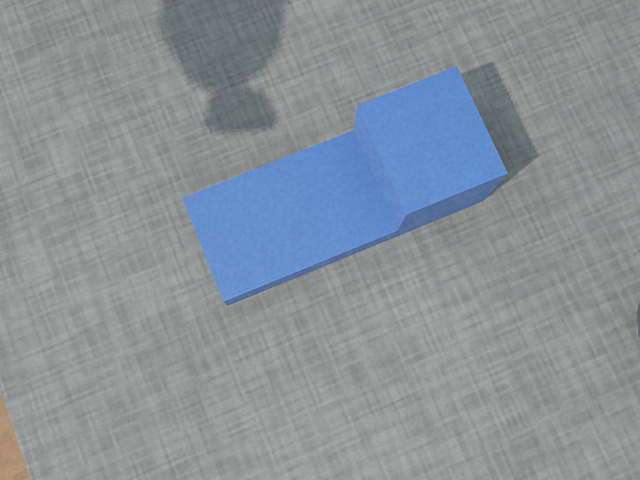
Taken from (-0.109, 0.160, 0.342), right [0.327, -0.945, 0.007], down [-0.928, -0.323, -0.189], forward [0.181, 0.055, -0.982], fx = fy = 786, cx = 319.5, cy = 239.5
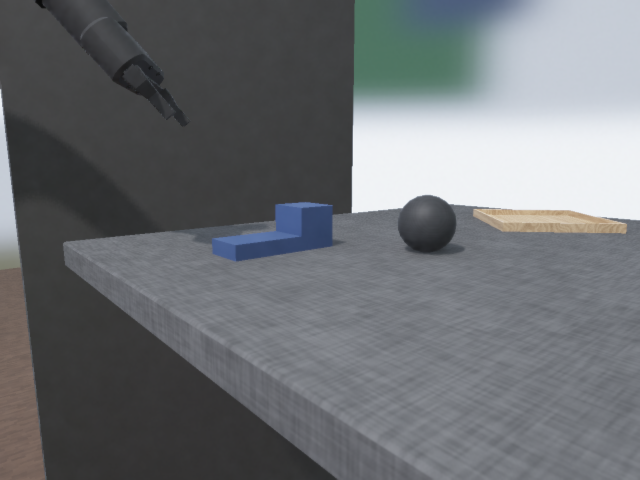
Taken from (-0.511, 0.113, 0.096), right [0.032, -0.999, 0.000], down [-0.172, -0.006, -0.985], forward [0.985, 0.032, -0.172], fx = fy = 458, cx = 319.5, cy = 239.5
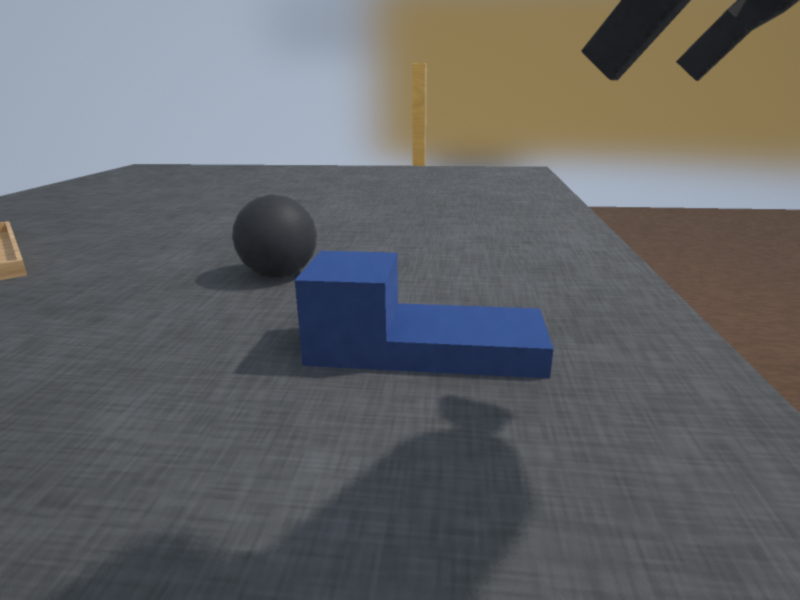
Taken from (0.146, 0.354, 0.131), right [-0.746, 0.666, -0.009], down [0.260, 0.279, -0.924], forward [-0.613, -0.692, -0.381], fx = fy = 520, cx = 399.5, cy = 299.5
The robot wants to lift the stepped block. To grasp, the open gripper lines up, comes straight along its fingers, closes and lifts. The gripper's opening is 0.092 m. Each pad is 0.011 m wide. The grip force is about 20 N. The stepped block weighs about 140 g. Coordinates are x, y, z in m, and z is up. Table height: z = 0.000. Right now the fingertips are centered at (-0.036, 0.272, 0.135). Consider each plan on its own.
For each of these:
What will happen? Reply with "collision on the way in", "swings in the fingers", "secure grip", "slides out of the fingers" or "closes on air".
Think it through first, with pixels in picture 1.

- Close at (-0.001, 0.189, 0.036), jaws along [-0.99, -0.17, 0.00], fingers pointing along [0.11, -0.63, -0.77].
Open fingertips: (314, 222) and (350, 11)
Their height above the table: 0.036 m
Way in: clear.
Between the pads: nothing. They close 0.007 m to the side of it.
Answer: closes on air

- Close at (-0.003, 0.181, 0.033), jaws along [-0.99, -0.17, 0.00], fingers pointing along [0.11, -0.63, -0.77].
Open fingertips: (333, 235) and (367, 24)
Their height above the table: 0.033 m
Way in: clear.
The fingers overlap it by 0.003 m from their tips.
They meet a corner or a slope.
That's too steep for friction to hold.
Answer: slides out of the fingers

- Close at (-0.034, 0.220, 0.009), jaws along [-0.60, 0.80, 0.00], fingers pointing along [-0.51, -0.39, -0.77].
Open fingertips: (138, 211) and (340, 149)
Their height above the table: 0.009 m
Way in: a finger hits the stepped block at (354, 126).
Answer: collision on the way in

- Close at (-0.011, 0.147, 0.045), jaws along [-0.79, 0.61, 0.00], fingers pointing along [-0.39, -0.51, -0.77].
Open fingertips: (329, 223) and (522, 100)
Their height above the table: 0.045 m
Way in: clear.
The fingers overlap it by 0.006 m from their tips.
Width at the pads: 0.044 m
Once gripped, the pads press on it about 15° from head-on.
Weight: about 140 g
Center of mass: (371, 180)
The pads can hold that.
Answer: secure grip

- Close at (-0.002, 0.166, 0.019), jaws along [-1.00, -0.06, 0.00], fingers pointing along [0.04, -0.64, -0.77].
Open fingertips: (354, 246) and (408, 48)
Their height above the table: 0.019 m
Way in: a finger hits the stepped block at (342, 253).
Answer: collision on the way in
